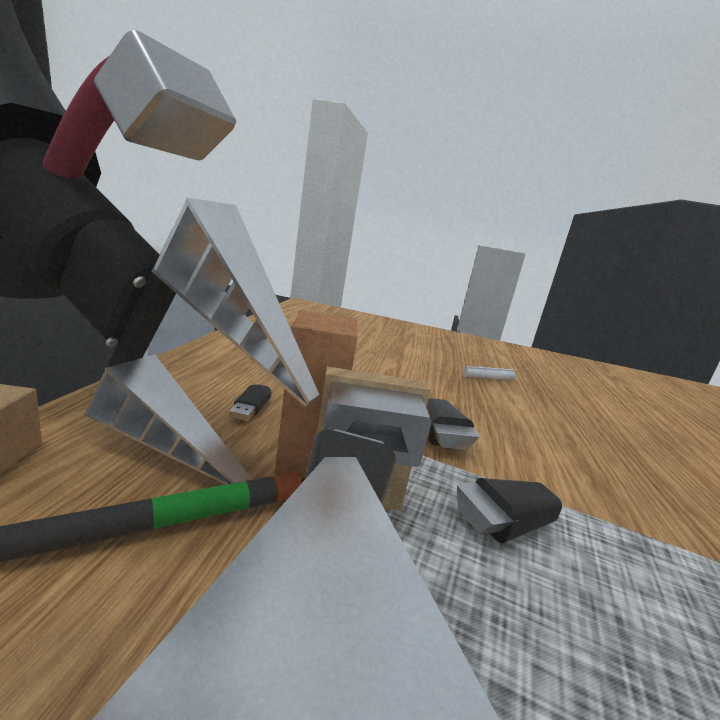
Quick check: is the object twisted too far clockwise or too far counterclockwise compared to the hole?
clockwise
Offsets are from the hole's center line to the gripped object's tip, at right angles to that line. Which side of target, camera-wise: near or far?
Near.
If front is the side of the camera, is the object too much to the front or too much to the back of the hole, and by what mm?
Too much to the front, 3.4 mm.
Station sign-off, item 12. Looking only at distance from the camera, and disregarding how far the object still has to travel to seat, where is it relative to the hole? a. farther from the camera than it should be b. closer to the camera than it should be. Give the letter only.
b
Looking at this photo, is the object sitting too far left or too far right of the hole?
It's sitting too far left.
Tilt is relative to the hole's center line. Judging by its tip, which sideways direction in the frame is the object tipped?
Right
